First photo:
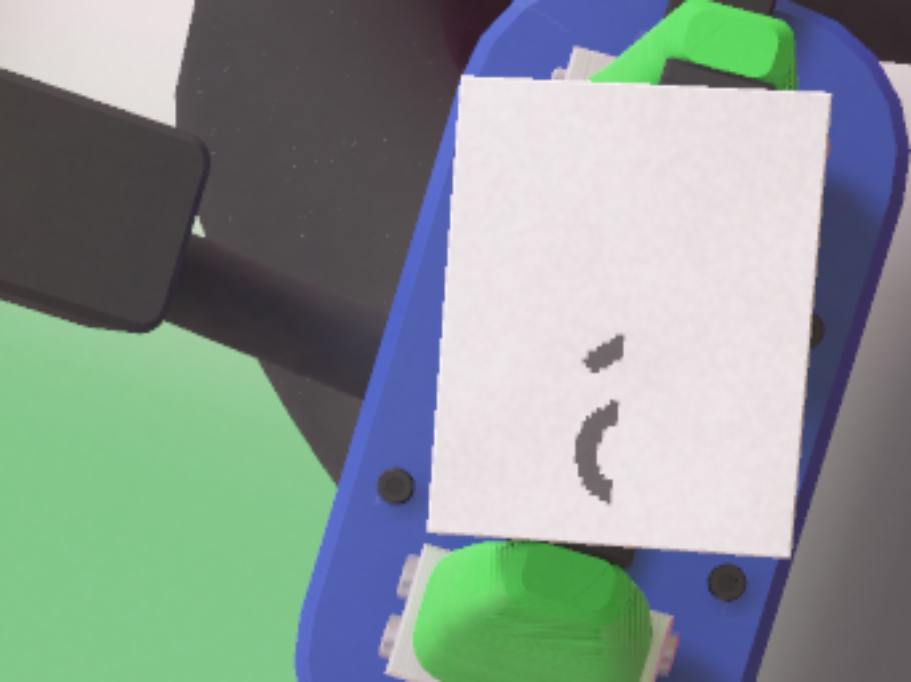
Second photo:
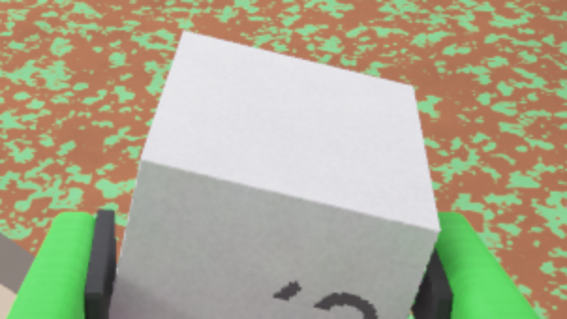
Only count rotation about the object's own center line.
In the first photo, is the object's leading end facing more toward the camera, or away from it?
Toward
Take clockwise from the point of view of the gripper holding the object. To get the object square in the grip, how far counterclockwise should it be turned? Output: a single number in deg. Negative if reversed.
+12
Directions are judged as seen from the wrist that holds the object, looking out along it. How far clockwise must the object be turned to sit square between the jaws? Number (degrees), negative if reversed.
-12
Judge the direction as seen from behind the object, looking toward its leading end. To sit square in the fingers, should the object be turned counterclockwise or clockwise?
Counterclockwise
